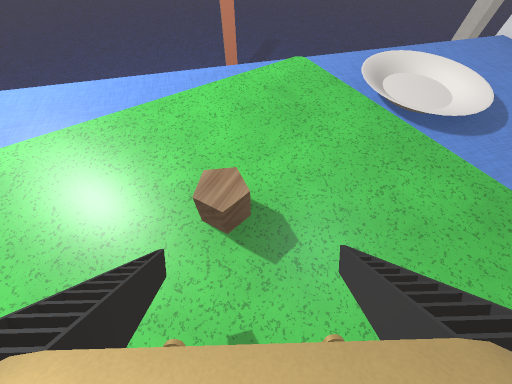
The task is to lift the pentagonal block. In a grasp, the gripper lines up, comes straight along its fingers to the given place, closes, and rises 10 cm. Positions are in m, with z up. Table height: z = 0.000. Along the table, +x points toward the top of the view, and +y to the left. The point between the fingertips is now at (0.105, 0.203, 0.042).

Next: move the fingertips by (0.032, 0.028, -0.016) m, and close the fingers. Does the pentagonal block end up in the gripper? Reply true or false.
false

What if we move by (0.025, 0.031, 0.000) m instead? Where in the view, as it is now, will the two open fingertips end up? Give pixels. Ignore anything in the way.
(125, 222) and (282, 219)

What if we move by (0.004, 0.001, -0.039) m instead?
(183, 274) and (320, 271)

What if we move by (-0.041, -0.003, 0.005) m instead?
(146, 354) and (368, 347)

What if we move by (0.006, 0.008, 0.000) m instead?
(154, 252) and (323, 248)

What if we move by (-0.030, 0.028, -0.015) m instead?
(110, 327) and (291, 322)

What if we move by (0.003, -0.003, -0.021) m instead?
(181, 268) and (333, 265)

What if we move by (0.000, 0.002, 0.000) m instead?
(161, 262) and (335, 258)
